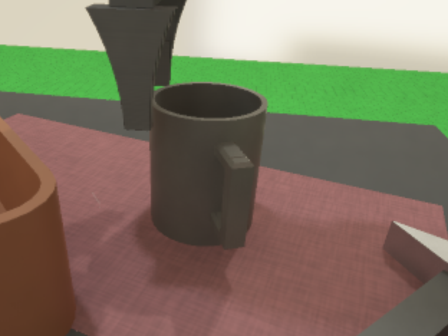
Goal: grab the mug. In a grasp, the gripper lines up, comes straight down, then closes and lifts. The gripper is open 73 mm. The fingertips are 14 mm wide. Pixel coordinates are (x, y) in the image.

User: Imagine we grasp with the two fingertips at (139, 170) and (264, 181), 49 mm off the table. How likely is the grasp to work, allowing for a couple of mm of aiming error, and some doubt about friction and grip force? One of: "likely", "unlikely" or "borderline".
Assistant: borderline
